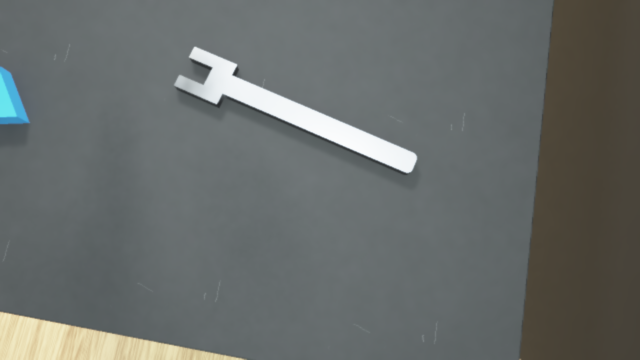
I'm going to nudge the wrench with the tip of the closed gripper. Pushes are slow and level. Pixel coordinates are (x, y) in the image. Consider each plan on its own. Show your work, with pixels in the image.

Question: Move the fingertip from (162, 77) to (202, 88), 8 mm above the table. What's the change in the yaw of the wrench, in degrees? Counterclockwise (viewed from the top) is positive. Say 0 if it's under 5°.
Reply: Center of mass: (286, 111)
Looking along the push, its line passes 1 mm right of the center of mass.
That leaves almost no lever to turn it.
Answer: 0

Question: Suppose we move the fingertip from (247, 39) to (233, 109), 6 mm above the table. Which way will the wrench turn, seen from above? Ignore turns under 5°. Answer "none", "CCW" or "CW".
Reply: Center of mass: (286, 111)
Looking along the push, its line passes 55 mm right of the center of mass.
Pushing on the right turns it counterclockwise.
Answer: CCW

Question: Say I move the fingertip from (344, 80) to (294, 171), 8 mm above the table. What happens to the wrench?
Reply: Center of mass: (286, 111)
Looking along the push, its line passes 37 mm left of the center of mass.
Pushing on the left turns it clockwise.
Answer: It slides, and turns clockwise by about 30° (seen from above).

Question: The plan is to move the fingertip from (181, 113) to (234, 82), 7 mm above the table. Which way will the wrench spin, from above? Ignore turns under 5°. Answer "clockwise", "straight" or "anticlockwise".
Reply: Center of mass: (286, 111)
Looking along the push, its line passes 57 mm left of the center of mass.
Pushing on the left turns it clockwise.
Answer: clockwise

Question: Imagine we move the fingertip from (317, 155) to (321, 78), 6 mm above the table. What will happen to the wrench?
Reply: Center of mass: (286, 111)
Looking along the push, its line passes 34 mm right of the center of mass.
Pushing on the right turns it counterclockwise.
Answer: It slides, and turns counterclockwise by about 30° (seen from above).

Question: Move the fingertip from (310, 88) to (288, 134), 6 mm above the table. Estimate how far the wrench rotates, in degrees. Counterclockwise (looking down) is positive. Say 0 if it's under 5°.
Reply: Center of mass: (286, 111)
Looking along the push, its line passes 12 mm left of the center of mass.
Pushing on the left turns it clockwise.
Answer: -18
